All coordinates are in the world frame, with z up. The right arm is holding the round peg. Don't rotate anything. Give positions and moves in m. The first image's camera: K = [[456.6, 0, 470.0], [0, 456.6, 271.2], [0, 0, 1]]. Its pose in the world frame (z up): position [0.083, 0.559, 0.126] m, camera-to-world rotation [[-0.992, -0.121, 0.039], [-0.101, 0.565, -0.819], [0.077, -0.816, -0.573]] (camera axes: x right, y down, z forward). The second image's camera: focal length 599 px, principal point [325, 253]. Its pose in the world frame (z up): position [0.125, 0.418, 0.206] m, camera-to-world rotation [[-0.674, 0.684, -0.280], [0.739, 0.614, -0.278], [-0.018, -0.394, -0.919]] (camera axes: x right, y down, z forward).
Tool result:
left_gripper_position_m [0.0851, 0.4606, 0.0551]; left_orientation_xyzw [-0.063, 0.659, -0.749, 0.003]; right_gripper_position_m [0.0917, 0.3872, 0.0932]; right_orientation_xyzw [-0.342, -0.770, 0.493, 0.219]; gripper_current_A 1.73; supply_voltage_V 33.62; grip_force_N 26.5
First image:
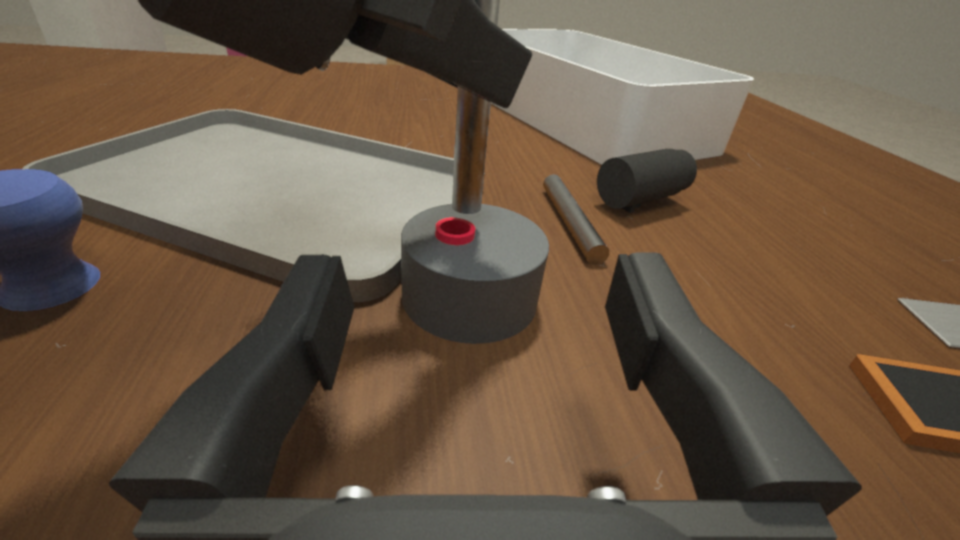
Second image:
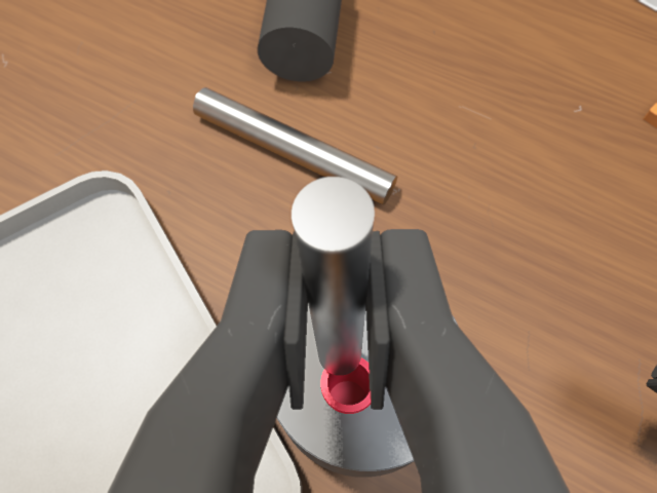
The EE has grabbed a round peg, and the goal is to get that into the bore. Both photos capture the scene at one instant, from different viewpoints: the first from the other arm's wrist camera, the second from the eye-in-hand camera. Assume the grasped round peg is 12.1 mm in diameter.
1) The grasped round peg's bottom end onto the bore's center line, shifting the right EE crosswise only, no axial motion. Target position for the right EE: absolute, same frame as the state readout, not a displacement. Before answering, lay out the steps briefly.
Now at [0.0917, 0.3872, 0.0932]
Move by [0.0033, 0.0065, 0.0000]
x: 0.0917 + 0.0033 = 0.0950
y: 0.3872 + 0.0065 = 0.3937
z: 0.0932 + 0.0000 = 0.0932
So: [0.0950, 0.3937, 0.0932]
